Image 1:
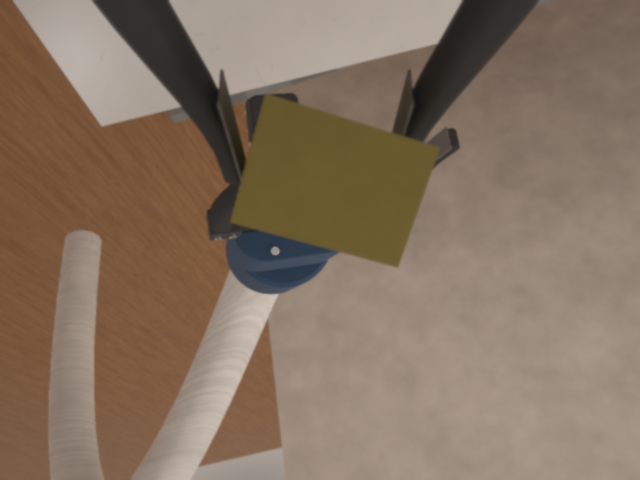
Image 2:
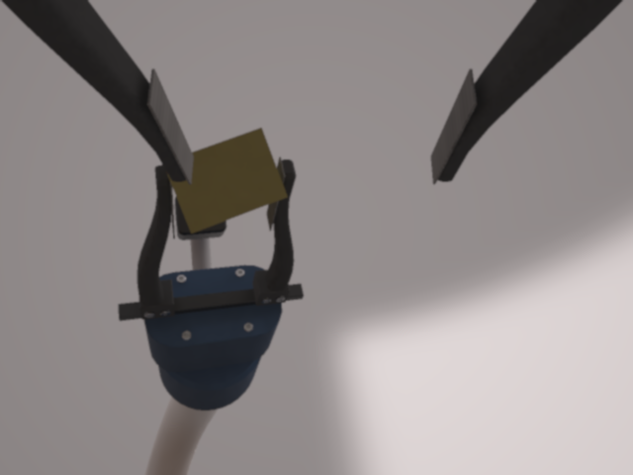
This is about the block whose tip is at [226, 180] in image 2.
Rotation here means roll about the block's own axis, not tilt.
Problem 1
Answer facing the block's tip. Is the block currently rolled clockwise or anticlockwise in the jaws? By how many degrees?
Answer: Anticlockwise, 17 degrees

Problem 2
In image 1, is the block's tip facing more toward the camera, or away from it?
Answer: Away

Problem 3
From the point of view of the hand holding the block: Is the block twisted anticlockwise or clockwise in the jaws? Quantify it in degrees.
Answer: Clockwise, 17 degrees

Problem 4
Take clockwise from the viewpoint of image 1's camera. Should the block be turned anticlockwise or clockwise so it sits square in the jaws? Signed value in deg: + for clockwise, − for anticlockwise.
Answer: -17

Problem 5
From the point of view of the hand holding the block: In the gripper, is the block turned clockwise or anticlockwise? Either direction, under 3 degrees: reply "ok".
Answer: Clockwise
